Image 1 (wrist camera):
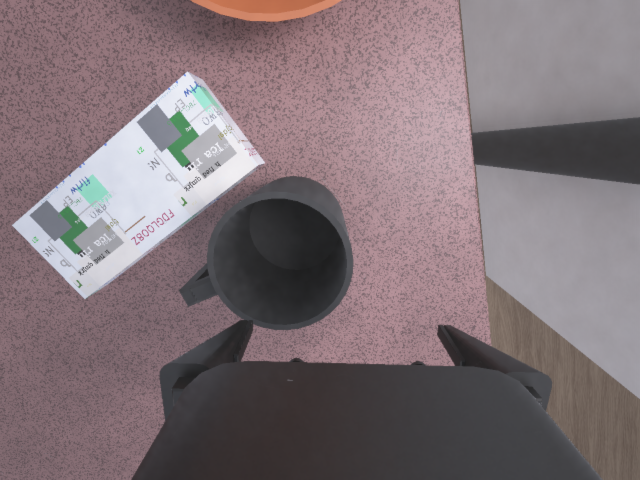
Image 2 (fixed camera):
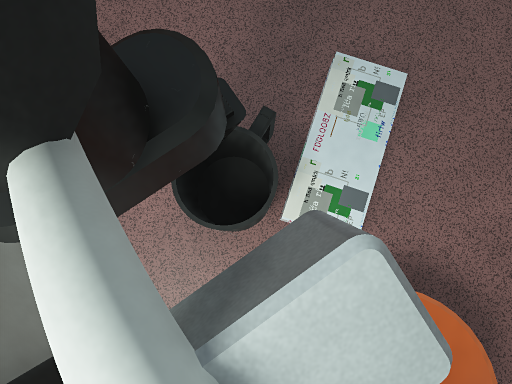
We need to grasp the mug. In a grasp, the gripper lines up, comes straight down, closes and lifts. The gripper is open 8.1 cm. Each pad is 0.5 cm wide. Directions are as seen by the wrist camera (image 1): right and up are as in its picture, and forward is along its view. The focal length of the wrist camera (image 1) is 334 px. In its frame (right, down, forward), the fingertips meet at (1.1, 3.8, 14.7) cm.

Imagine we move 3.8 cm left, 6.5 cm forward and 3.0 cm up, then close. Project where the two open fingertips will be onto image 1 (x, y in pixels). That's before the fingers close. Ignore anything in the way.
(213, 251) and (341, 254)

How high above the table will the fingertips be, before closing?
6.2 cm

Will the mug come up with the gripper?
No.
